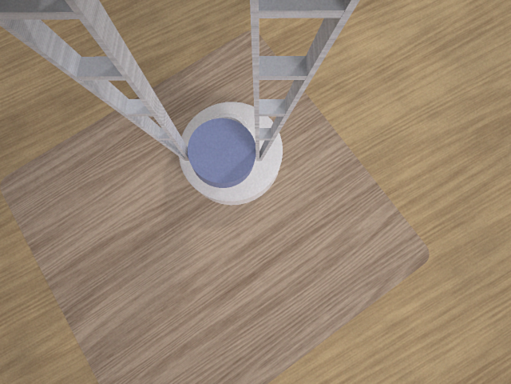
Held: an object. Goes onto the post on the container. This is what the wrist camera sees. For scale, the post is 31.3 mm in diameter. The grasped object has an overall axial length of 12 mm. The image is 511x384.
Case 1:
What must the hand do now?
Swing the object's top 6 deg left, pivoting on its bottom. Move the object 6.4 mm right and 17.2 mm away from the camera. Then slide it straight on.
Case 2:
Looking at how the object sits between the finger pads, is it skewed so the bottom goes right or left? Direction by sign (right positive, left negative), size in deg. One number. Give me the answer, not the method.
-6
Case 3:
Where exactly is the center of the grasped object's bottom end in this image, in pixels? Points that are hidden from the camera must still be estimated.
(223, 157)
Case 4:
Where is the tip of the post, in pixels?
(226, 135)
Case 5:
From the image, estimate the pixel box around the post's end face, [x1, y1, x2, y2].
[203, 113, 249, 157]
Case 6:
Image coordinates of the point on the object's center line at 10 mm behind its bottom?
(222, 151)
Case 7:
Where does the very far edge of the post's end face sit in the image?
(219, 115)
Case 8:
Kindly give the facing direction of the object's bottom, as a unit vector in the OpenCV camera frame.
[-0.09, 0.20, 0.98]
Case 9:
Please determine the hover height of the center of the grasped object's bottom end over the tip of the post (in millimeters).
11.4 mm
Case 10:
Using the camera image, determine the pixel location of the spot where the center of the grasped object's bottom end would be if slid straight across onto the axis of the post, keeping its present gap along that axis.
(224, 127)
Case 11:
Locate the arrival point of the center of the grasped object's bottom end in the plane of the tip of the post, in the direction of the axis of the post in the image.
(225, 163)
